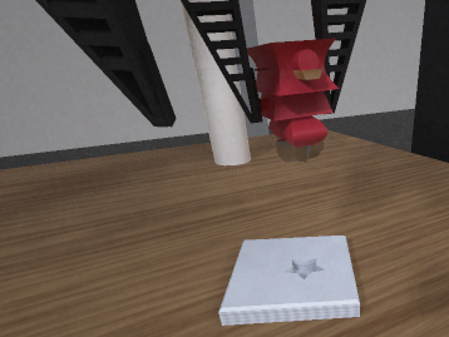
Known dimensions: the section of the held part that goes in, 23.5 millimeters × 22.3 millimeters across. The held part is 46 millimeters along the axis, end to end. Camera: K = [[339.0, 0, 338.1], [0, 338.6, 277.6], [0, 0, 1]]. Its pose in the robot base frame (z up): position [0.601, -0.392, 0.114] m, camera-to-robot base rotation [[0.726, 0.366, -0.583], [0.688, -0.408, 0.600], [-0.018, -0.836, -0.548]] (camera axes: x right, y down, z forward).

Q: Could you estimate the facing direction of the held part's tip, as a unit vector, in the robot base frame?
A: [0.04, 0.04, -1.00]
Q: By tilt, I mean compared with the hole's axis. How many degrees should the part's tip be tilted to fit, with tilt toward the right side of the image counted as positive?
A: -3°
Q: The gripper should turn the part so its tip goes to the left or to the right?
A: So the tip goes to the left.
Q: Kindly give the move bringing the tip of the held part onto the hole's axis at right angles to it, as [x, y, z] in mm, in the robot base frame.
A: [-1.6, -2.0, 0.0]
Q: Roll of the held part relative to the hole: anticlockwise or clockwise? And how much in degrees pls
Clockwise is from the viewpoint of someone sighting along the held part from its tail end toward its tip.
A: 21° anticlockwise
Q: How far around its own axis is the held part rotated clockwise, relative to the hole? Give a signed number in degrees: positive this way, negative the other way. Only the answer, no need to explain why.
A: -21
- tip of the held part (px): [300, 158]
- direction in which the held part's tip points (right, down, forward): [0.07, 0.83, 0.55]
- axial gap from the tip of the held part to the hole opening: 6.23 cm
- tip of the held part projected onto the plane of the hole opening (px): [308, 267]
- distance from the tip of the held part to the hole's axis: 0.25 cm
